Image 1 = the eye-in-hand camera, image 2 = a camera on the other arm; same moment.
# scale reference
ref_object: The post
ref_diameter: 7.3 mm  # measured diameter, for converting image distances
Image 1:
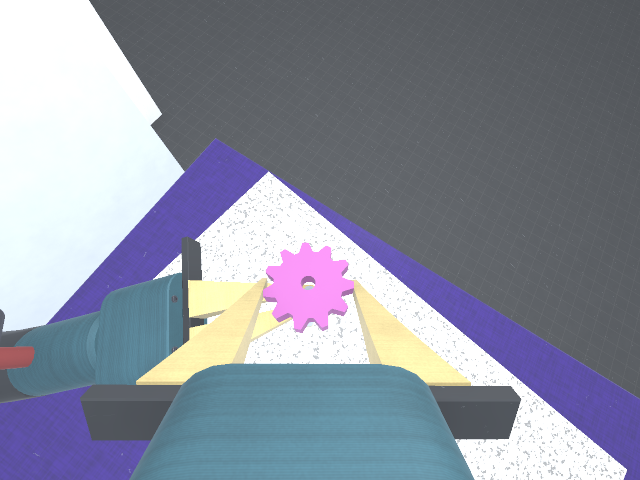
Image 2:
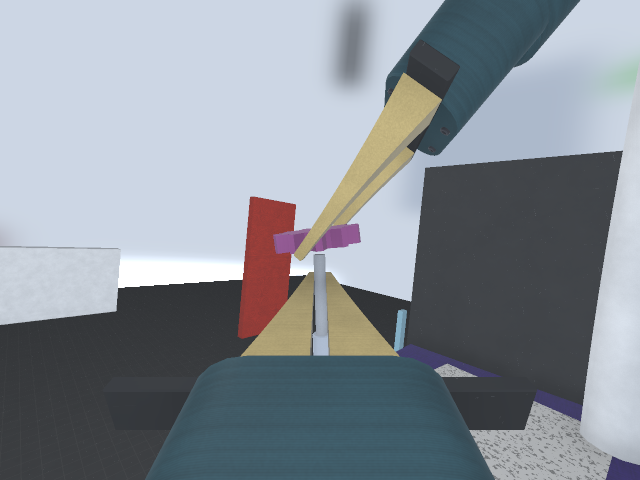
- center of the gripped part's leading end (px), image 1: (309, 288)
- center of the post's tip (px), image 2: (319, 254)
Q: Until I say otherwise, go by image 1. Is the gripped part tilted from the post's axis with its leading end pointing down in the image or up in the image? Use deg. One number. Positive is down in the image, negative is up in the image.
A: 4.9
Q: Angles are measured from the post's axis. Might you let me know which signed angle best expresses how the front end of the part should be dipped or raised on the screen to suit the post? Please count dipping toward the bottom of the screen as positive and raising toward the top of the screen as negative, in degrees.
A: -4.9°
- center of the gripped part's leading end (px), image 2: (318, 245)
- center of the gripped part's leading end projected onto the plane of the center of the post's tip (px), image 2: (318, 254)
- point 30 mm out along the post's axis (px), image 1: (309, 278)
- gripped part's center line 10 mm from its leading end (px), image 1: (308, 283)
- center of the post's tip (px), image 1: (309, 291)
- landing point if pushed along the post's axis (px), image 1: (309, 290)
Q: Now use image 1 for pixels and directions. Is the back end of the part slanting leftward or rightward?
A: It slants leftward.
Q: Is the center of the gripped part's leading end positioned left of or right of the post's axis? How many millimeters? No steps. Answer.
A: 0 mm
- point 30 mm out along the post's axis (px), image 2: (317, 205)
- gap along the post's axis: 5 mm
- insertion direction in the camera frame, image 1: [-0.04, 0.40, 0.92]
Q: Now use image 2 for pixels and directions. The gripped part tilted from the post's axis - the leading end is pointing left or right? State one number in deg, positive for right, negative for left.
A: 5.6
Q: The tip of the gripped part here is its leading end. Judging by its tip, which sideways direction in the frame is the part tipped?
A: Right
